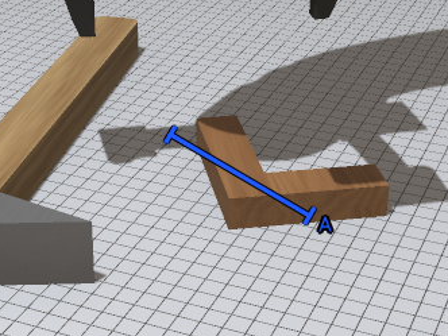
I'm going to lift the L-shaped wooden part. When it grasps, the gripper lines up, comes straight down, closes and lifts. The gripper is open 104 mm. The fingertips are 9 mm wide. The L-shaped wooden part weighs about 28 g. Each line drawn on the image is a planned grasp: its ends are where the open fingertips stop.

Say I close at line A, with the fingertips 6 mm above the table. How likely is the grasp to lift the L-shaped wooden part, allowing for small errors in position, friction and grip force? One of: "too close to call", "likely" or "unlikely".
unlikely
